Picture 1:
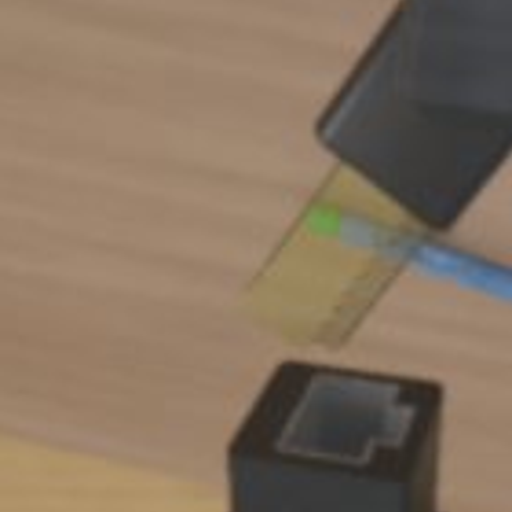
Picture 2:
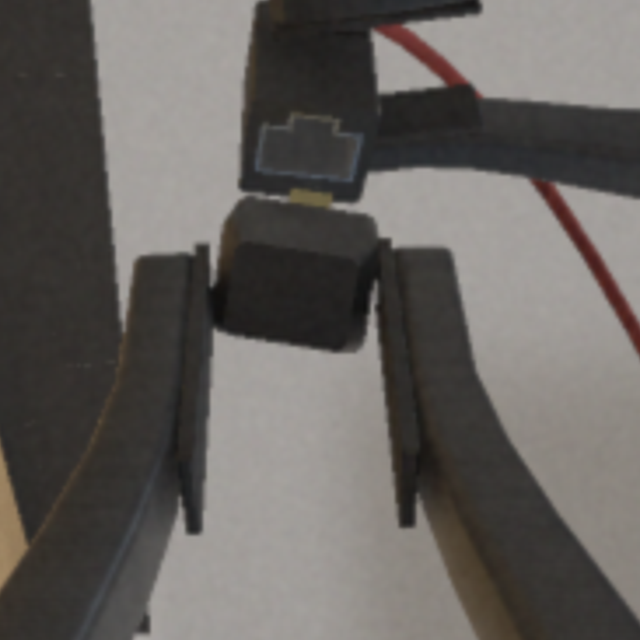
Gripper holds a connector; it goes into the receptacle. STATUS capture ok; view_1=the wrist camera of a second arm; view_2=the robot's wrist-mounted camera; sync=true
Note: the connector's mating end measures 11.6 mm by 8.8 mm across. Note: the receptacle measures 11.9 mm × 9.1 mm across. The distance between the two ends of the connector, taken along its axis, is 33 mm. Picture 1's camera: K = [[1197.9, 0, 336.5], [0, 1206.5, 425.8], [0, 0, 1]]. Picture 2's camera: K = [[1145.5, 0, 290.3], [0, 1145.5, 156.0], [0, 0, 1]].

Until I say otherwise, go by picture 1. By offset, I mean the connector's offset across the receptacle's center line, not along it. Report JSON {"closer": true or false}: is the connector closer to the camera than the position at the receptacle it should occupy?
{"closer": false}
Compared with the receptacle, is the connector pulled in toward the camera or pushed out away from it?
Pushed out
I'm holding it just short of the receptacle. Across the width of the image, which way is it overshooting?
To the left.
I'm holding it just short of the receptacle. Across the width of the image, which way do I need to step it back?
To the right.
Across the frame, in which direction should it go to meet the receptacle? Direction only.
right
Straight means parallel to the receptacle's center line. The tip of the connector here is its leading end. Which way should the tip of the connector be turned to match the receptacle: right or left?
Right
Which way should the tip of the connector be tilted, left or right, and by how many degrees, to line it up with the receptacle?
Right, 34 degrees
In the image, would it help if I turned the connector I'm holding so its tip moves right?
Yes
